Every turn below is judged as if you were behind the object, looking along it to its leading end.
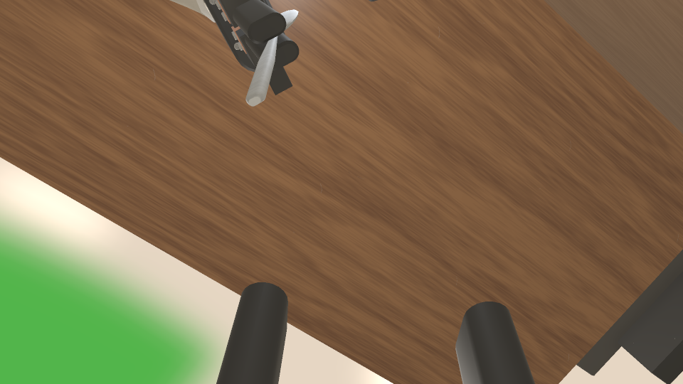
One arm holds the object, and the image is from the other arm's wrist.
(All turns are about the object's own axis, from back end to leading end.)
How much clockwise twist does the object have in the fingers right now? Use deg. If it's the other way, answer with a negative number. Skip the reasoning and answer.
5
